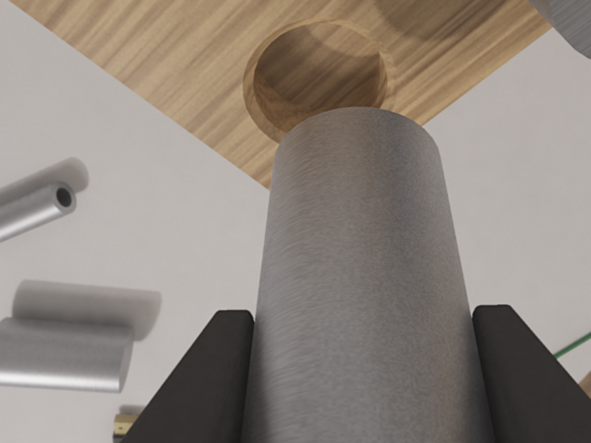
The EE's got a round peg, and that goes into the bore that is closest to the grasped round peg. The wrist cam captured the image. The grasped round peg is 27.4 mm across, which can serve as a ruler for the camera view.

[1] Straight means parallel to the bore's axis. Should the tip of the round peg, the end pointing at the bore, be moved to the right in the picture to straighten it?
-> No

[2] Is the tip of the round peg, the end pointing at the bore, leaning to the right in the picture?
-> Yes

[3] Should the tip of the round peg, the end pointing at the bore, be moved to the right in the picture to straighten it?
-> No

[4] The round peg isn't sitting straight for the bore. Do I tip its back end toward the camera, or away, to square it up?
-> Toward

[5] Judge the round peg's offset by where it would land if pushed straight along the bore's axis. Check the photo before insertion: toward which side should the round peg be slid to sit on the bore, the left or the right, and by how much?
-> The left, 4.9 mm
